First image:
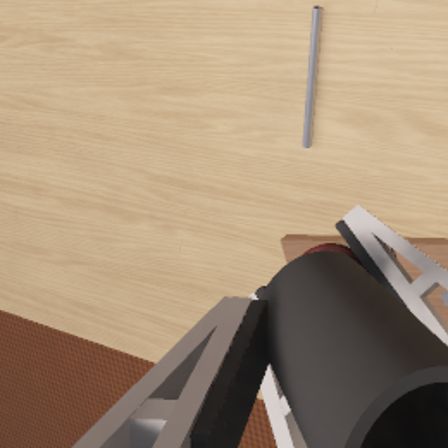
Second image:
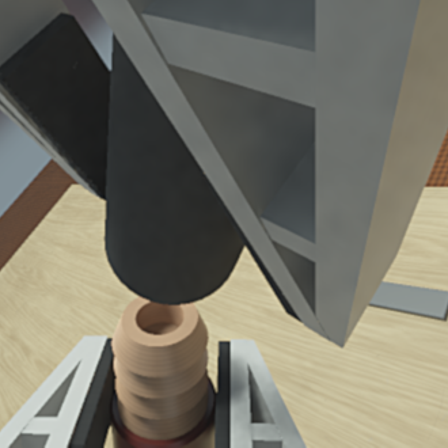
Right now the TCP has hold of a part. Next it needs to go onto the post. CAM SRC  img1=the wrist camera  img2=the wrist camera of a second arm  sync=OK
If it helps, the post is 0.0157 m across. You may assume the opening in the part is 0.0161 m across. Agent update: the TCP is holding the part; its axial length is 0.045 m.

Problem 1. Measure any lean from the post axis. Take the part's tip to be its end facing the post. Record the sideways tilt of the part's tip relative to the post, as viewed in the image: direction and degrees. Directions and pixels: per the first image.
Left, 25°
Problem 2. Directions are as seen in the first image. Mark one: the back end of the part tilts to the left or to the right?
right
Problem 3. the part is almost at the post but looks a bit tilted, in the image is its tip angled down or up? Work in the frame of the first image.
its tip is angled up.
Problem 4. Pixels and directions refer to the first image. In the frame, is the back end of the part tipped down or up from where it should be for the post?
down
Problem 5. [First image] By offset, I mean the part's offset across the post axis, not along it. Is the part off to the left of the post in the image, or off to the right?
It's off to the right.
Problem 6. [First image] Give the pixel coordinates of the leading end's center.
(316, 310)
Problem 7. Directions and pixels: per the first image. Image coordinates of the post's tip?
(313, 298)
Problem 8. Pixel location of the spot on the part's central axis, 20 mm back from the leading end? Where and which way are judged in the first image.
(353, 361)
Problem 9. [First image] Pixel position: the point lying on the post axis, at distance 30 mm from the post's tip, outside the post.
(274, 321)
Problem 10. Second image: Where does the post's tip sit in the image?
(159, 316)
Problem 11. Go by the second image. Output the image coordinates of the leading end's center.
(172, 239)
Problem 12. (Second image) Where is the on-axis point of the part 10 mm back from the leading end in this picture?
(182, 203)
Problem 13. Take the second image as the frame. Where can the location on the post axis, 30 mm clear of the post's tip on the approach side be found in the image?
(152, 148)
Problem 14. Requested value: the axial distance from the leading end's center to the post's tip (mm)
16.7
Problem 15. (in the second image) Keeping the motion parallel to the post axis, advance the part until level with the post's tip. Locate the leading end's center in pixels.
(175, 328)
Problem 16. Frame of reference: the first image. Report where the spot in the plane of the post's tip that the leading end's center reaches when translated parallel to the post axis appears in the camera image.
(332, 298)
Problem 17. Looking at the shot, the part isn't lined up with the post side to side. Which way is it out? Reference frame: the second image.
Right
